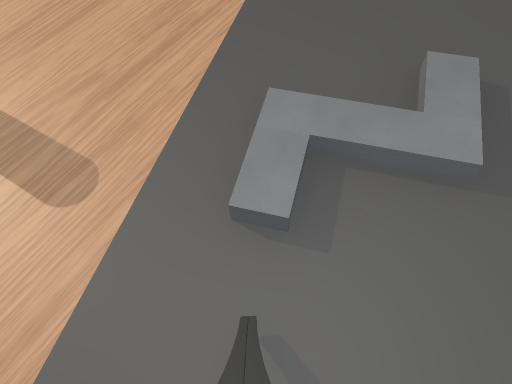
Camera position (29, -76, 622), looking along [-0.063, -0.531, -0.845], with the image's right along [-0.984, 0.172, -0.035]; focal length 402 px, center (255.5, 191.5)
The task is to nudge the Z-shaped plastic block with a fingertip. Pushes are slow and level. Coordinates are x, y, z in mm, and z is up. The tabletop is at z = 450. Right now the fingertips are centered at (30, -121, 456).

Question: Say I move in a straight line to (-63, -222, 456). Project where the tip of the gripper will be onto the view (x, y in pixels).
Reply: (384, 106)

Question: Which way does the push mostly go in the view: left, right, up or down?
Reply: up

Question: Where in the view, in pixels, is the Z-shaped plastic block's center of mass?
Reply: (364, 132)

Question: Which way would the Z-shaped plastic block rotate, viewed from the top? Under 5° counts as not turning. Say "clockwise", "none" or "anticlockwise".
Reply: none
